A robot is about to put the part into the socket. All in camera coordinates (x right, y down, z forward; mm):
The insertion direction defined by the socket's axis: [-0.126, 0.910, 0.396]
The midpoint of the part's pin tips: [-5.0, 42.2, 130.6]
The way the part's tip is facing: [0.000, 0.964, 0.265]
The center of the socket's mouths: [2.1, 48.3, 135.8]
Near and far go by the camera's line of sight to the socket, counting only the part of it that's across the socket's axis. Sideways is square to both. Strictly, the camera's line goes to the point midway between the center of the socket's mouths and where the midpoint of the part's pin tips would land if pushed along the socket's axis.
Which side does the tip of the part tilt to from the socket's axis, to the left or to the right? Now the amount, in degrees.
8 deg right

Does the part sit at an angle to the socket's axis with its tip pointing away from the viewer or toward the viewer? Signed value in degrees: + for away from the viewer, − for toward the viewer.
-7

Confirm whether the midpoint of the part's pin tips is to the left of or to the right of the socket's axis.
left

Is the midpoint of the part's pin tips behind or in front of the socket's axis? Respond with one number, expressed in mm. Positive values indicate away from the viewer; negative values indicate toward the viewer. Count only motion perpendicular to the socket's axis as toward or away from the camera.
-3.1
